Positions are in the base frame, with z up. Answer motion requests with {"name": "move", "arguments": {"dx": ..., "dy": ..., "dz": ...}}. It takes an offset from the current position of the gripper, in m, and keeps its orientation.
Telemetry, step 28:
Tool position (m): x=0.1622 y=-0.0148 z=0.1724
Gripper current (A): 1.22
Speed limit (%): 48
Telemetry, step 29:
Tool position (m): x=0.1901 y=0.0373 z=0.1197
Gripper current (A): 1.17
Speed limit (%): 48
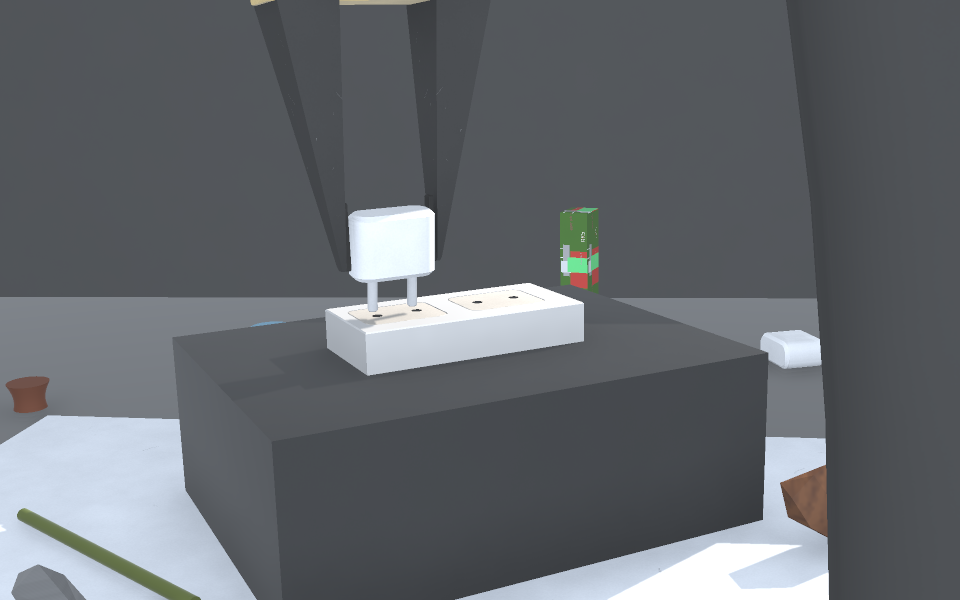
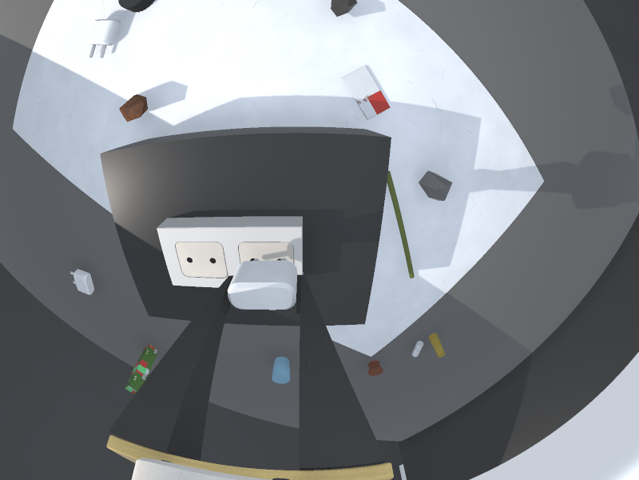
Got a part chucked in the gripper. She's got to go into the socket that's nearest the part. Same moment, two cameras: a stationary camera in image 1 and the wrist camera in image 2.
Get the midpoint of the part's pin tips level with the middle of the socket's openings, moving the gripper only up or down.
{"name": "move", "arguments": {"dx": 0.0000, "dy": 0.0000, "dz": -0.0031}}
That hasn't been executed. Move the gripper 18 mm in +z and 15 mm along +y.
{"name": "move", "arguments": {"dx": 0.0000, "dy": 0.0150, "dz": 0.0180}}
